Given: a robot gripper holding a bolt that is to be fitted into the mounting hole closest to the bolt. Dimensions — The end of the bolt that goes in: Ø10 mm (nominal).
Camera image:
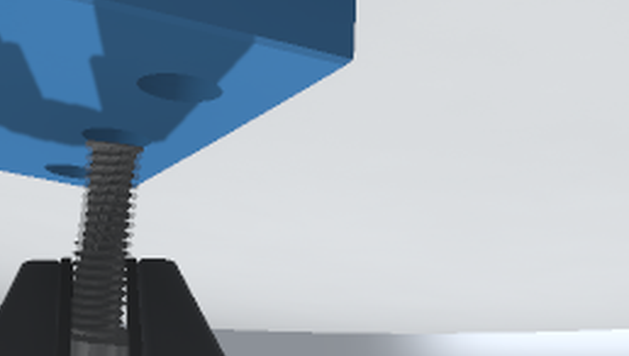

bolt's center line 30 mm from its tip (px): (93, 326)
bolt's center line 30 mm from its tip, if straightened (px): (89, 327)
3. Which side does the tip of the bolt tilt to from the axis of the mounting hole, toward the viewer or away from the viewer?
toward
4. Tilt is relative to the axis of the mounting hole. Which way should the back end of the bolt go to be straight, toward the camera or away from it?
Toward the camera, by 11°.
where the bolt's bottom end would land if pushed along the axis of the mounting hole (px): (116, 138)
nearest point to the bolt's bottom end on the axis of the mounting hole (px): (115, 144)
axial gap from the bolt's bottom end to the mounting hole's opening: 1.0 mm
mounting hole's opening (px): (116, 138)
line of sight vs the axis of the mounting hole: 75 degrees
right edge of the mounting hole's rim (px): (150, 143)
